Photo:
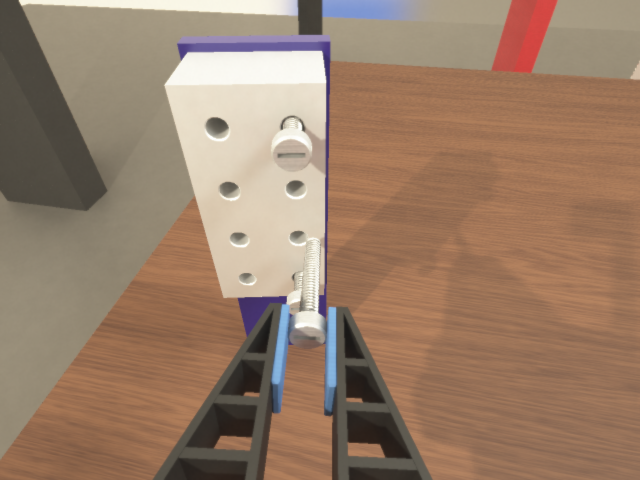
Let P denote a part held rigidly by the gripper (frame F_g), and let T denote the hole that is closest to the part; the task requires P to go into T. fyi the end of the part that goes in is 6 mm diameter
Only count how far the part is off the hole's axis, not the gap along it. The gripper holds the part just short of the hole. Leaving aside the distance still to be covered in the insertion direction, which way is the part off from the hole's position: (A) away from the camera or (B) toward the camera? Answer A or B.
B
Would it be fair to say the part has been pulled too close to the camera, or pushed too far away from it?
pulled
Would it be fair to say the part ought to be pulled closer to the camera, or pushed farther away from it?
pushed
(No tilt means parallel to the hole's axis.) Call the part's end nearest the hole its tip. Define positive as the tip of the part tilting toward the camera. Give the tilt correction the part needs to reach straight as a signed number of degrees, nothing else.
5
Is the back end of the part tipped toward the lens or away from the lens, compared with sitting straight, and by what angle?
Toward the lens, 5°
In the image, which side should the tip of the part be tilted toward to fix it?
Left
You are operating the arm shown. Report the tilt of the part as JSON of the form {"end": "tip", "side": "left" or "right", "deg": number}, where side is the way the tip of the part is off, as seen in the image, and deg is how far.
{"end": "tip", "side": "right", "deg": 4}
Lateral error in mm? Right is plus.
5.6 mm
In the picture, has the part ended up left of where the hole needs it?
No
